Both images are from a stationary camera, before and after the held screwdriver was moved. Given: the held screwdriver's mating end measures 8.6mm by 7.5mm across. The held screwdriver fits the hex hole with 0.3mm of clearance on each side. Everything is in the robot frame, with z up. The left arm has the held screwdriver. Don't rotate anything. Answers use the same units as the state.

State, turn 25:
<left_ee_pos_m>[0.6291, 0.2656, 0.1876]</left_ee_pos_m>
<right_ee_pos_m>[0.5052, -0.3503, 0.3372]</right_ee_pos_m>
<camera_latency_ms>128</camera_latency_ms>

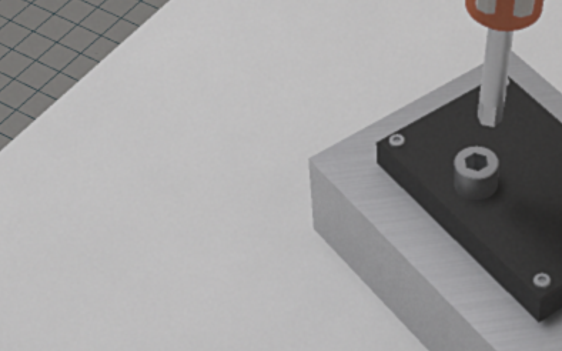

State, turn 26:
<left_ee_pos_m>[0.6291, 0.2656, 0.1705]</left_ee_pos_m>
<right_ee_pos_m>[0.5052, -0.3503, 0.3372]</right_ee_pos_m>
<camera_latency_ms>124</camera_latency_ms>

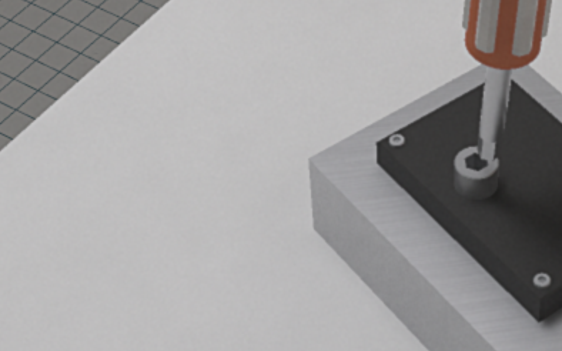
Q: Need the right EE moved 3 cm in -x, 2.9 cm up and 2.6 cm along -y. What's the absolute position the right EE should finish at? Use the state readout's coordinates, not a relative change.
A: [0.4752, -0.3763, 0.3662]
